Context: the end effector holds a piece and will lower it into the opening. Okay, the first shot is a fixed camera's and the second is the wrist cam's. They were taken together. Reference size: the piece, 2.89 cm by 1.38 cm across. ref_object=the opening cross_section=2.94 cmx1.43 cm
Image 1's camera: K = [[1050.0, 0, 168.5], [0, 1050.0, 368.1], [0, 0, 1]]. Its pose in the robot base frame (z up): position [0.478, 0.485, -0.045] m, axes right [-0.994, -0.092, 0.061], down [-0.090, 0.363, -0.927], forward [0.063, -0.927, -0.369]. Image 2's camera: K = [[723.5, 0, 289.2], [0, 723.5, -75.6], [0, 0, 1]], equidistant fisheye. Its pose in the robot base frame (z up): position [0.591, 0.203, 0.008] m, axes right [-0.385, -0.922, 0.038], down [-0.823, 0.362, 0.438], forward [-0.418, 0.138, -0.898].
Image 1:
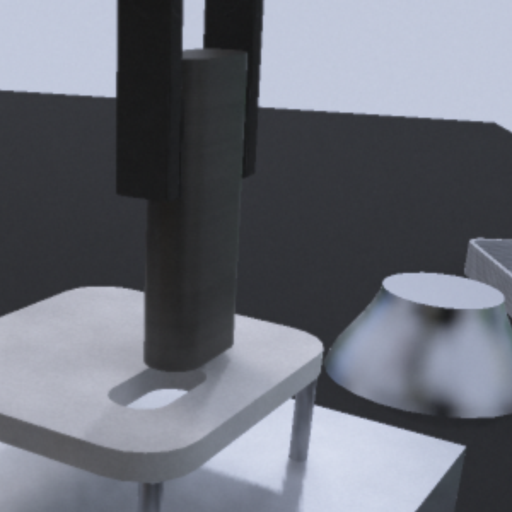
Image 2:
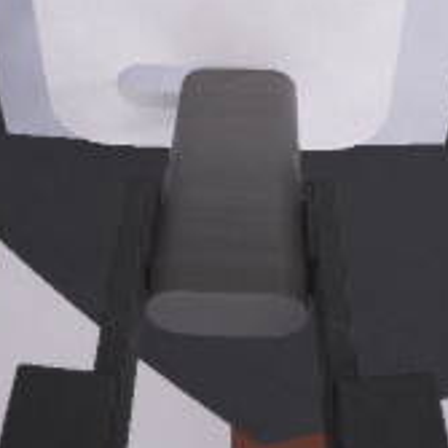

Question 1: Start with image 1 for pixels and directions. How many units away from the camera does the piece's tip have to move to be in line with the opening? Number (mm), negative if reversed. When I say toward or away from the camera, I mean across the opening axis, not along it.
-15

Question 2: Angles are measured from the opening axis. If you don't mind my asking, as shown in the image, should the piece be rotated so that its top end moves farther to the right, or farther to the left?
Its top end should move 2.1° farther to the right.

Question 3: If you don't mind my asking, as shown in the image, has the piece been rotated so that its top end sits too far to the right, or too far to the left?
Its top end sits 2.1° too far to the left.

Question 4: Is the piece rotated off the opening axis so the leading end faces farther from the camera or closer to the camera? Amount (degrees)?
Closer, 0.1°
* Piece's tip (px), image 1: (189,351)
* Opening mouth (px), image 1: (158,385)
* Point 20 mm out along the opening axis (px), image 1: (163,299)
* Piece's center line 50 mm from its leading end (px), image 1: (196,137)
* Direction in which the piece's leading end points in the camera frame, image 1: [-0.02, 0.93, 0.37]
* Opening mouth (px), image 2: (173,87)
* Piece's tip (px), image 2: (238,91)
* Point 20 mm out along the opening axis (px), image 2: (165,141)
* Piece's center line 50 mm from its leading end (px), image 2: (230,243)
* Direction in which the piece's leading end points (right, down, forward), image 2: [-0.02, -0.41, 0.91]
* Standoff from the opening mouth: 3 mm
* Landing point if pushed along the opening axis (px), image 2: (238,84)
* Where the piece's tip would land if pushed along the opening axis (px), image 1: (188,362)

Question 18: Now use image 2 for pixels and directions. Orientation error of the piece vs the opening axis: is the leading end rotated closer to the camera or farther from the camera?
Farther

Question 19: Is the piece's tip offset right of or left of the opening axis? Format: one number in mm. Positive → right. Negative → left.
16

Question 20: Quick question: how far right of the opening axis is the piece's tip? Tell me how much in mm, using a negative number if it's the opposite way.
16
